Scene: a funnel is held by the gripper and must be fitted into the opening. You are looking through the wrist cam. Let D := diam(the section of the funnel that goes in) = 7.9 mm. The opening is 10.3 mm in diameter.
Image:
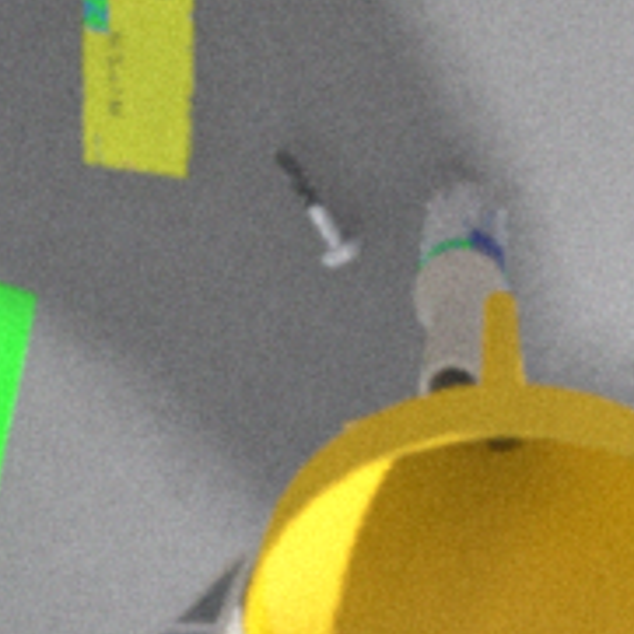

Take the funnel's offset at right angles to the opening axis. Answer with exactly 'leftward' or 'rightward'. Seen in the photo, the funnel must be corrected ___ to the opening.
leftward

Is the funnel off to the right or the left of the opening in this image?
The right

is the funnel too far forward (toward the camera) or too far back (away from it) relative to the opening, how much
too far forward, 18.9 mm

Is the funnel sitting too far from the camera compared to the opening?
No

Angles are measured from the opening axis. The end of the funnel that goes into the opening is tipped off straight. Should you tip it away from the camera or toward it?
away
